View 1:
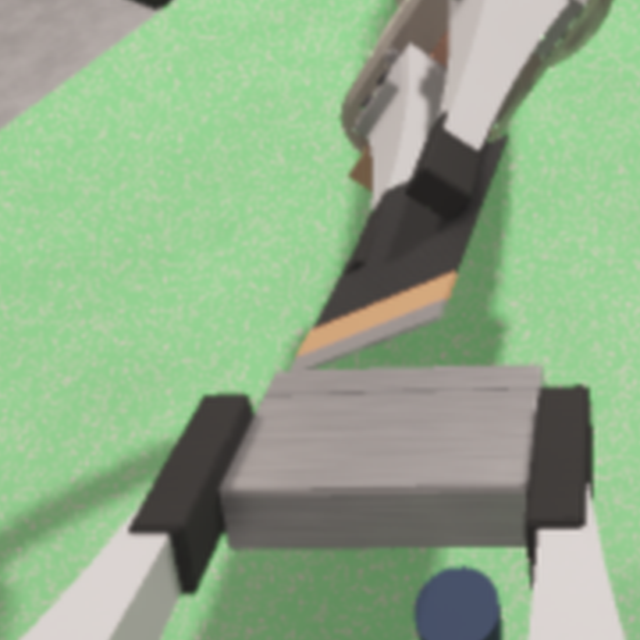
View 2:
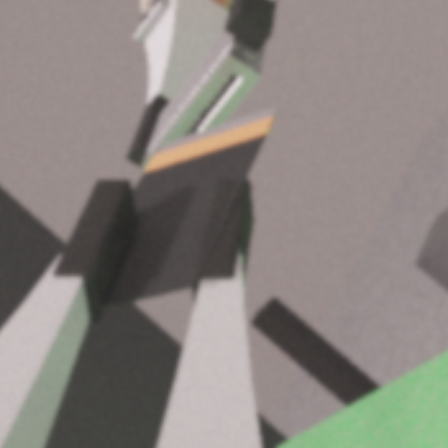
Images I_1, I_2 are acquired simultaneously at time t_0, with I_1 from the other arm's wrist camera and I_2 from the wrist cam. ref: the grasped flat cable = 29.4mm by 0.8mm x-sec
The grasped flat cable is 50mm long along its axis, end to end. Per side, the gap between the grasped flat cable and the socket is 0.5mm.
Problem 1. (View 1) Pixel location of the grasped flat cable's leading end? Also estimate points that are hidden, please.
(361, 348)
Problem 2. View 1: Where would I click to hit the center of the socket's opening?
(410, 395)
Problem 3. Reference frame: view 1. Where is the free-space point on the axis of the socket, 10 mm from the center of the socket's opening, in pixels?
(422, 353)
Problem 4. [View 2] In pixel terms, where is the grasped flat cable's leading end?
(219, 127)
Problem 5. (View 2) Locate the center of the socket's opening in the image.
(199, 123)
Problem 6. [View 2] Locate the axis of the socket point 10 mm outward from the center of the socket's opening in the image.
(192, 148)
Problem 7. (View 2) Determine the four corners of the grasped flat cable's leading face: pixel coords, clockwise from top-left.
(164, 143), (276, 106), (278, 109), (166, 146)
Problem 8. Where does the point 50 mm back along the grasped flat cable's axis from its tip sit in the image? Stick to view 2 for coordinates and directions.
(116, 304)
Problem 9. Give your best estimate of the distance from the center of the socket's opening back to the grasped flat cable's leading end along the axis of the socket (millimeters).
13 mm
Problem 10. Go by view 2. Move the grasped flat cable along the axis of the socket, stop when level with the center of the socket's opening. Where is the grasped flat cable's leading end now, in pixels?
(226, 95)
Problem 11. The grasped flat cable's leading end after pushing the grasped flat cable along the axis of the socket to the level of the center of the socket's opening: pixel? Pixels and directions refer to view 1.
(340, 402)
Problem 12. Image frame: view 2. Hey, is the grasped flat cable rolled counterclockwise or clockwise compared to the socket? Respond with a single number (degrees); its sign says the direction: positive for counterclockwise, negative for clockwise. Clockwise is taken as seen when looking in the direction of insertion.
-27
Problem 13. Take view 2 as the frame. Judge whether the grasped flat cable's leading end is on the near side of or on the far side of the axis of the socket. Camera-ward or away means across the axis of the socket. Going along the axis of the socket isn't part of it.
near side
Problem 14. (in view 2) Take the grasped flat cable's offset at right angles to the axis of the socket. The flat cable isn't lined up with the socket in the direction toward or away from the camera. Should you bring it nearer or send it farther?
Farther
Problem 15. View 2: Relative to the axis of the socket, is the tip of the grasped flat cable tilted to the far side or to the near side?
near side
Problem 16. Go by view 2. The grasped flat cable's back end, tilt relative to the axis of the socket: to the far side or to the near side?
far side
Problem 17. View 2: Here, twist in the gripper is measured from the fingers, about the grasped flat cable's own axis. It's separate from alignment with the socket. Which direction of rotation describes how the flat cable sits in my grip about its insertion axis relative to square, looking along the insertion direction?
Counterclockwise
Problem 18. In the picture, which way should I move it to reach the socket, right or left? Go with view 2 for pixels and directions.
left
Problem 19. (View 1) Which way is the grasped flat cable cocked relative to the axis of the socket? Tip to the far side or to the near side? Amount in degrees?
far side, 11°
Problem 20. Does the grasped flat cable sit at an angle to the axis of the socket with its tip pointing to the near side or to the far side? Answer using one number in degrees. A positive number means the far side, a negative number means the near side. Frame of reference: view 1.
11
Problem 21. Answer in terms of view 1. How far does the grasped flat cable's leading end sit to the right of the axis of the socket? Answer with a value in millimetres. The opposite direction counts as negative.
-9
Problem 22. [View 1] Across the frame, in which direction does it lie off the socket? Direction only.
left
